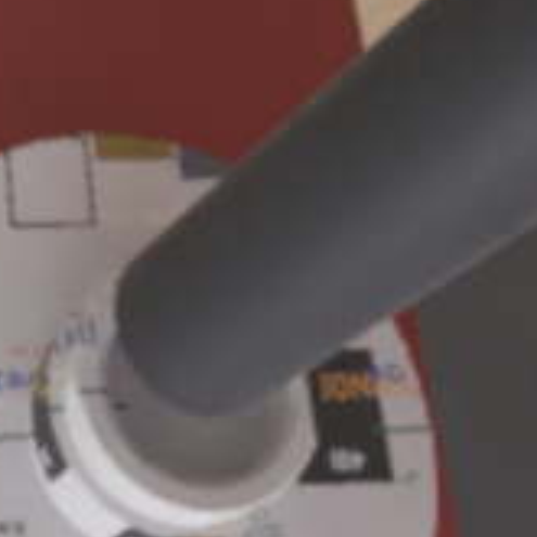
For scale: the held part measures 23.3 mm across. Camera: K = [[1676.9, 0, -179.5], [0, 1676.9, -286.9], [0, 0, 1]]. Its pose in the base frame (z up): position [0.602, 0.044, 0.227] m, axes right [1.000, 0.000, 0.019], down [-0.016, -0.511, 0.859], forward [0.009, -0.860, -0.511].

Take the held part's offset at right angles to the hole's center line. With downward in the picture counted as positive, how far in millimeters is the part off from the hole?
-5.4 mm
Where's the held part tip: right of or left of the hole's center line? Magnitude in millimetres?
left, 1.2 mm
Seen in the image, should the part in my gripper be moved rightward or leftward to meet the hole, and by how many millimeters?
Rightward, 1.2 mm
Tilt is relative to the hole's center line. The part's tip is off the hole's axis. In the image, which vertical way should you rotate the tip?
Up
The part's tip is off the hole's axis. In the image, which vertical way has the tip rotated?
Down
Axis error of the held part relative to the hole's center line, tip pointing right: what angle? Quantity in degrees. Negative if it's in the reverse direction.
-16
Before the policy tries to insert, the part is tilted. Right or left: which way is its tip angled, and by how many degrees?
Left, 16 degrees
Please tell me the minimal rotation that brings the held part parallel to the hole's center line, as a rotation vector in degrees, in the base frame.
[8, 0, 16]
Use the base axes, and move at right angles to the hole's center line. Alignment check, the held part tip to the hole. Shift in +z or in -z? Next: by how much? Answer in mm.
+z, 5.4 mm
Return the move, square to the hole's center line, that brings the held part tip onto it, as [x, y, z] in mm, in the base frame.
[1.1, 0.0, 5.4]
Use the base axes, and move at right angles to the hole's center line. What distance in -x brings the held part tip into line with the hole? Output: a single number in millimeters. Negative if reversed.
-1.1
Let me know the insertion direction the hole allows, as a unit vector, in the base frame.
[0.00, -1.00, 0.00]
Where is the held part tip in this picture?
(195, 327)
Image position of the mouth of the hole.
(199, 379)
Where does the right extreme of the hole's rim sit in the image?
(290, 379)
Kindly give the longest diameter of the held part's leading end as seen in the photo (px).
191 px
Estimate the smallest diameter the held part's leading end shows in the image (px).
146 px
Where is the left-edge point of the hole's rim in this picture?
(107, 379)
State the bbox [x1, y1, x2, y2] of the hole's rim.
[107, 285, 291, 478]
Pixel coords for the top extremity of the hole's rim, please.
(188, 284)
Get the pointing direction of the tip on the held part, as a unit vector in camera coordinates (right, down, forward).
[-0.27, 0.61, 0.75]
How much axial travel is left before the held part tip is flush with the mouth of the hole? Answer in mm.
Can't tell exactly from nearly end-on: probably 0 to 26 mm. A look from the side would help.
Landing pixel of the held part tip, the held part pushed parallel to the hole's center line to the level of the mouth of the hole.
(185, 337)
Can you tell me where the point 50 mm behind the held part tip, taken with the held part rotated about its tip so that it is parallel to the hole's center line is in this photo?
(285, 234)
